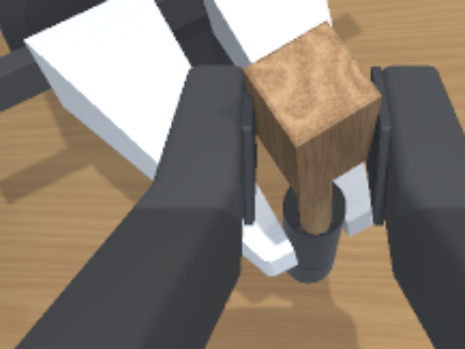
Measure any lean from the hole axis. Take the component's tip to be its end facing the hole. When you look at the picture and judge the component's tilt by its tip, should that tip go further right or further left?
The tip should go further left.
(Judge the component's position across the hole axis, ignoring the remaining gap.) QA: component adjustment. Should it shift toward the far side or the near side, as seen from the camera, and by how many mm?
Far side, 3.3 mm
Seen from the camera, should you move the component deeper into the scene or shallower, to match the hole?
Deeper
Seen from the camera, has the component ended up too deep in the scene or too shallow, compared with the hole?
Too shallow
